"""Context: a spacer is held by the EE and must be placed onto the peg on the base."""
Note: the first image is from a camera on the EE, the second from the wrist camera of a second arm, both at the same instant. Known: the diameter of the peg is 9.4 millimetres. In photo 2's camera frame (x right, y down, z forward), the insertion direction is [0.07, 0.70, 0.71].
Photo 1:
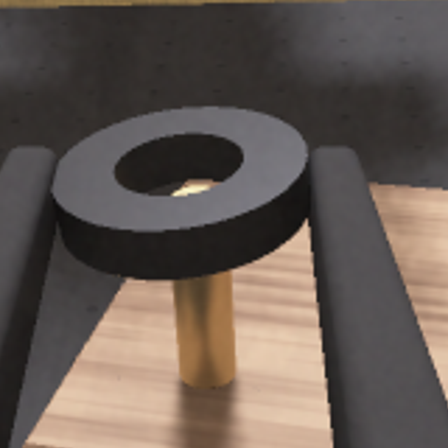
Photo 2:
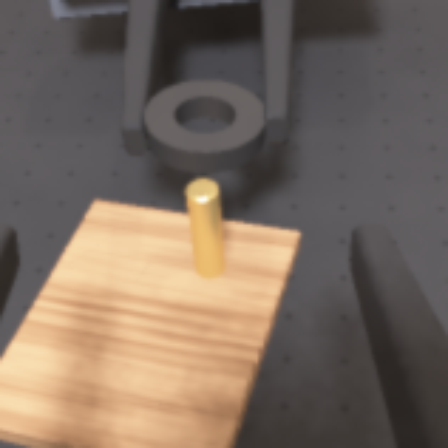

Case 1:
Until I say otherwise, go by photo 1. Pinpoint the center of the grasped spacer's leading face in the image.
(185, 211)

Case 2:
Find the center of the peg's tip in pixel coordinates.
(196, 199)

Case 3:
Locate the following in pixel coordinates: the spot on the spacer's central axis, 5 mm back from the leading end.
(181, 180)

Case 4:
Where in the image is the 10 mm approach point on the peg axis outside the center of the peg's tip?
(192, 139)

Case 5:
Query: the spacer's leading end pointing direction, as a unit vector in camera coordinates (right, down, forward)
[0.11, 0.87, 0.49]

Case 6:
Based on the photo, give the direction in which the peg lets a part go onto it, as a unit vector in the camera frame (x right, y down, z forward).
[0.05, 0.87, 0.49]

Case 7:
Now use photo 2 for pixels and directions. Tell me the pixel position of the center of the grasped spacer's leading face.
(205, 135)

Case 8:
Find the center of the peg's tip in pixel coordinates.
(202, 188)

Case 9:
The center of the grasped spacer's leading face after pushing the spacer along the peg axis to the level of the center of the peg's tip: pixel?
(206, 154)

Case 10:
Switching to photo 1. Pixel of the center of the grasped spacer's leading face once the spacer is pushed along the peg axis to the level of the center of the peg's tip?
(188, 253)

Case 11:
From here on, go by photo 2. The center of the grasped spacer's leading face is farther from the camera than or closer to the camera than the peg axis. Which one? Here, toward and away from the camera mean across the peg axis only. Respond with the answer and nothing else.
farther
